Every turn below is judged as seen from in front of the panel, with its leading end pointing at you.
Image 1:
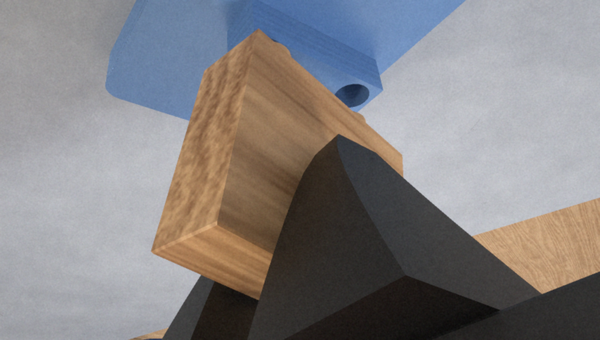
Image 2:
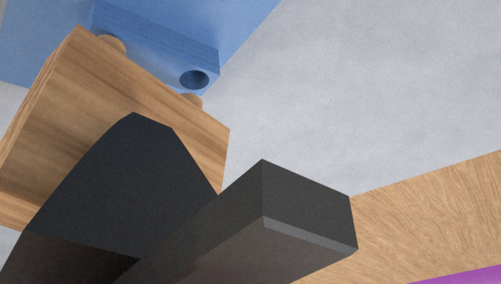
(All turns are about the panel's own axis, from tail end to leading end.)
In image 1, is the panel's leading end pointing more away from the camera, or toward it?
Away

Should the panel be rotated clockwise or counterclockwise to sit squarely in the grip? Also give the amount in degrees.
12° clockwise

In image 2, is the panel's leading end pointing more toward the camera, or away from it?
Away
